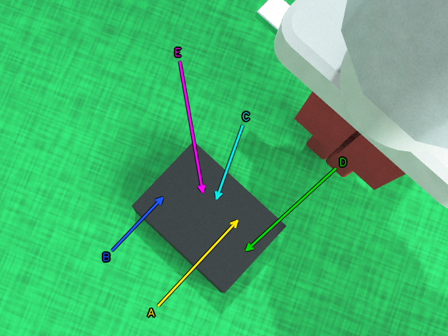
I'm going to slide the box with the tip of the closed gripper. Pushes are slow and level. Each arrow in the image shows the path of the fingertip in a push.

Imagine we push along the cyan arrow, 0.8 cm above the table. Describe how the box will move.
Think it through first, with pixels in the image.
The push goes from (242, 126) to (216, 198).
In the image, it goes mostly down.
The center of mass is at (207, 218).
The push's line passes through the center of mass.
Pushing down, through the center of mass, slides it with almost no turn.
Answer: It slides along with almost no turn.
